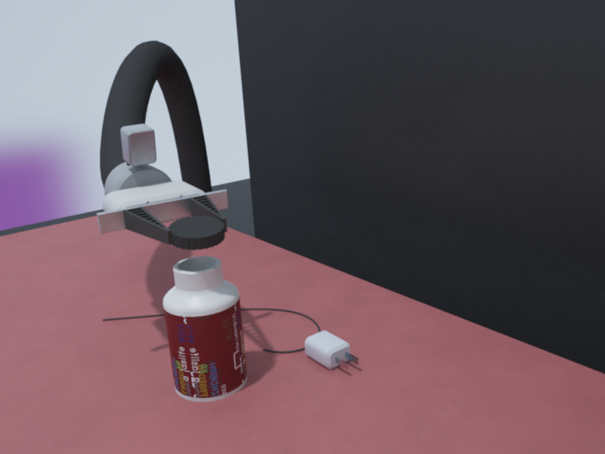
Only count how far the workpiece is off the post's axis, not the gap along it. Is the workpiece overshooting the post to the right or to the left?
right
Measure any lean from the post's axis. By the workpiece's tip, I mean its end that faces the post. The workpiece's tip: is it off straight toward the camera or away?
Away, by 7.7°.
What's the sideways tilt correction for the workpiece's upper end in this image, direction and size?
Left, 2.8°
